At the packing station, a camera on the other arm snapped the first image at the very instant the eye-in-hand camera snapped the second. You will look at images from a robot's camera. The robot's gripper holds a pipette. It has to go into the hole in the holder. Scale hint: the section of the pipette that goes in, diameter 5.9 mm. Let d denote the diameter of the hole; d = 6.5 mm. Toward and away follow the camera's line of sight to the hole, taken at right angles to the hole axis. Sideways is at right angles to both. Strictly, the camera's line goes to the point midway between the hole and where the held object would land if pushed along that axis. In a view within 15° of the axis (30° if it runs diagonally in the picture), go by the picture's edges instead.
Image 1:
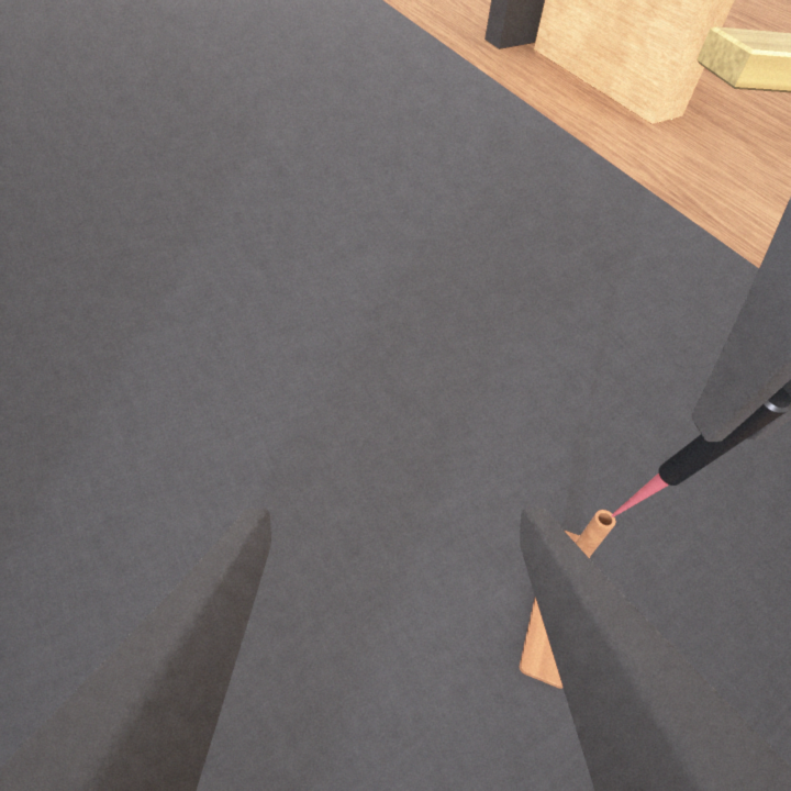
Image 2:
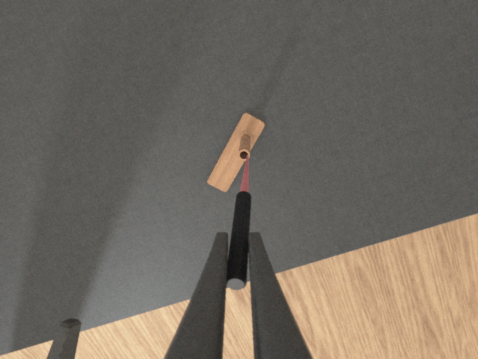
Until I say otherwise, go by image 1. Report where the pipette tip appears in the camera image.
(612,516)

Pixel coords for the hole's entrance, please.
(605,519)

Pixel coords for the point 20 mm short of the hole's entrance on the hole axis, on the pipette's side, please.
(621,497)

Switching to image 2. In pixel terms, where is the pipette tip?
(247,155)

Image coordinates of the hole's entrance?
(243,155)

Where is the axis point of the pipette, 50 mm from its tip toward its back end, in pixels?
(244,192)

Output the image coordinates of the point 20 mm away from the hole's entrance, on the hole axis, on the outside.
(242,163)

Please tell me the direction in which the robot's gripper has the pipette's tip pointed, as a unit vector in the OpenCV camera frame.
[0.07, -0.52, 0.85]

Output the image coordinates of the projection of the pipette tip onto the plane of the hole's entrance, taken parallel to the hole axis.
(247,154)

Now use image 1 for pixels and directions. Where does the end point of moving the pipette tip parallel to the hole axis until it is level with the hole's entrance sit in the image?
(611,517)

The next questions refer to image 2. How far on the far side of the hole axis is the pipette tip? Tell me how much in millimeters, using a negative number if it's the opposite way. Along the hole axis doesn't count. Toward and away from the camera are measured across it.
-0.7

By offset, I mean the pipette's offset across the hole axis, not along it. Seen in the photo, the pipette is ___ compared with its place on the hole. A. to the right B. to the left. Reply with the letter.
A

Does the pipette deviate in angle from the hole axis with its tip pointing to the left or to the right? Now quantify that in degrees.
0°

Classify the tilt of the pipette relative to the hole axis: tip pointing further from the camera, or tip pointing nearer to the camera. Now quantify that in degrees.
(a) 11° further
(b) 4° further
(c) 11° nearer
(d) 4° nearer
c

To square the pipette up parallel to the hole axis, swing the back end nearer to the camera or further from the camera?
Nearer
